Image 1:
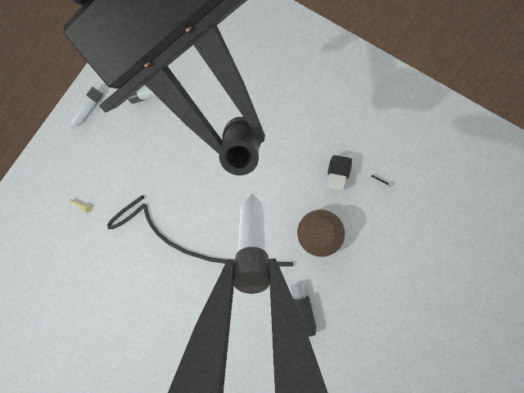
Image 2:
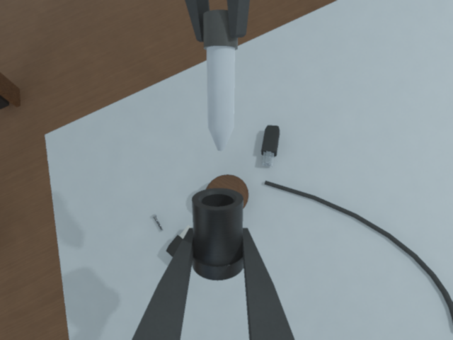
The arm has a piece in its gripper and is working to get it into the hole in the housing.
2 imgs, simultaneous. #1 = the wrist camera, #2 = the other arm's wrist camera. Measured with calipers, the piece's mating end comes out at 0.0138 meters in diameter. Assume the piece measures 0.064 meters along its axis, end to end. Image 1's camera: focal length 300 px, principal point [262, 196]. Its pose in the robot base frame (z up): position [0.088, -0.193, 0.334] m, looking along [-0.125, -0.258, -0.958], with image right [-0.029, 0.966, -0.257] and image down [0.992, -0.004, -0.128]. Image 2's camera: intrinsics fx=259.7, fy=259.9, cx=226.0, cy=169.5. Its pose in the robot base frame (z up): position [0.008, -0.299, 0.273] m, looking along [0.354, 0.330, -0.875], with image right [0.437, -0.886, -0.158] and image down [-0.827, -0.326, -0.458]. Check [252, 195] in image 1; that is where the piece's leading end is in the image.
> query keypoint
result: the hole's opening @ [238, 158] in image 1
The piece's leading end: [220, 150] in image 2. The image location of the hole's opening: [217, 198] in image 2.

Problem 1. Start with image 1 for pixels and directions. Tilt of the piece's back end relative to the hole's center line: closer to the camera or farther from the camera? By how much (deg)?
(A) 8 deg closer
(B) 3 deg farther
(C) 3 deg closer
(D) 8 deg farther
B
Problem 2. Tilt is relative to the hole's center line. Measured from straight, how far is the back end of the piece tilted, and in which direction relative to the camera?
3°, away from the camera
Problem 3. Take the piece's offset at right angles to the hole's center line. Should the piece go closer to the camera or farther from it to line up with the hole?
Closer
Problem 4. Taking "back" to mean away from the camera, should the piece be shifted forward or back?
forward
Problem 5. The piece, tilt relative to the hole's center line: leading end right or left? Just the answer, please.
Left
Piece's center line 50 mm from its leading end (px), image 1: [251, 258]
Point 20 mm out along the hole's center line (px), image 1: [236, 174]
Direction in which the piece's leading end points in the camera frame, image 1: [-0.02, -0.61, 0.79]
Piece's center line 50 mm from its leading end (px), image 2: [220, 48]
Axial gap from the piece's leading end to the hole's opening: 19 mm
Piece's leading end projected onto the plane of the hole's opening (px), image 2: [221, 184]
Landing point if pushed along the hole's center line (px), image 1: [253, 179]
